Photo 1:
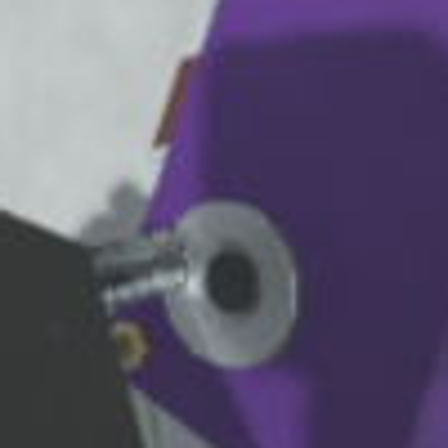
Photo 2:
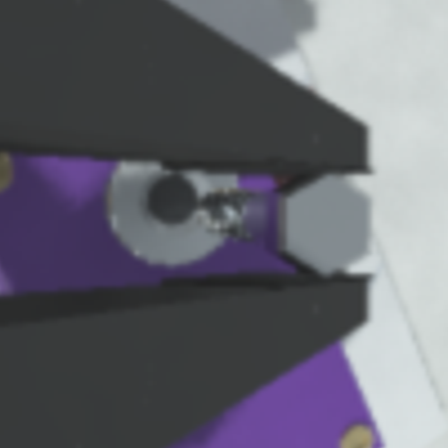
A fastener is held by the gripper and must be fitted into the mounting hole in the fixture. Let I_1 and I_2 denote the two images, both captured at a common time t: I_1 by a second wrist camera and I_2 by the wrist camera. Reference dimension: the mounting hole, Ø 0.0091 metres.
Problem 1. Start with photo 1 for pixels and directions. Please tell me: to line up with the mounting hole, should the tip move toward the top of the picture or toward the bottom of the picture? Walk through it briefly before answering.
Tip at (168, 259), mounting hole at (223, 282)
Gap along the axis ≈ 10.7 mm
Pushed straight in, it lands at (211, 257)
Its miss has a component of 26.5 px toward the top of the picture
Scale that way ≈ 7.41 px/mm
Offset = 26.5 / 7.41 = 3.6 mm
=> down

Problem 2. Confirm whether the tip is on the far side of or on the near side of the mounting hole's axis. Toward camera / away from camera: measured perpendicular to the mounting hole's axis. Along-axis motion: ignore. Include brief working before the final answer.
Photo 1: tip at (168, 259), mounting hole at (223, 282)
Photo 2: tip at (220, 211), mounting hole at (176, 200)
Let g be the gap along the axis, d the offset away from photo 1's camera, and s the offset downward in photo 1
s ≈ -3.6 mm
In photo 1 it looks 7.1 mm out along the axis: 0.54 g + 0.84 d + 0.02 s = 7.1
In photo 2 it looks -0.8 mm across the axis (down is positive): -0.97 d - 0.24 s = -0.8
Solving: g = 10.6 mm, d = 1.7 mm
=> far side
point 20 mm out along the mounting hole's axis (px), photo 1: (140, 290)
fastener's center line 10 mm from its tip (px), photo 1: (123, 271)
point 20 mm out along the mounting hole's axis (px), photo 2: (216, 215)
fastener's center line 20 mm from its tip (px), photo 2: (257, 216)
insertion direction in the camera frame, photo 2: [-0.53, -0.13, 0.84]
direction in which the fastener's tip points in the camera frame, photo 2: [-0.47, -0.04, 0.88]
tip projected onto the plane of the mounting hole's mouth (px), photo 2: (198, 204)

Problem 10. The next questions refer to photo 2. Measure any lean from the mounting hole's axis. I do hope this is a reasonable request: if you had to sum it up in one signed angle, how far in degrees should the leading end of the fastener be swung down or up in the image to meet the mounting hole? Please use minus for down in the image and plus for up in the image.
+3°

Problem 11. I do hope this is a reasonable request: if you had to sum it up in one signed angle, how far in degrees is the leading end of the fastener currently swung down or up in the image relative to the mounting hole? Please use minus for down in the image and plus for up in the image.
-3°

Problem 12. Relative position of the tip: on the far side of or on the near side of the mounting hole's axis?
far side

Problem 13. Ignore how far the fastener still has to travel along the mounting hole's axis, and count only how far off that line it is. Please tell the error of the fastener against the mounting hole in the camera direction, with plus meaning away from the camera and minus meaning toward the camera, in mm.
+3.9 mm

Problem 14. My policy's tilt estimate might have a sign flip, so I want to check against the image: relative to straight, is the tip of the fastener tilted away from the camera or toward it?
The tip is tilted away from the camera.

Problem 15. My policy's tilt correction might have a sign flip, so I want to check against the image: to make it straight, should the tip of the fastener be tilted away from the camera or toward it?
The tip should be tilted toward the camera.
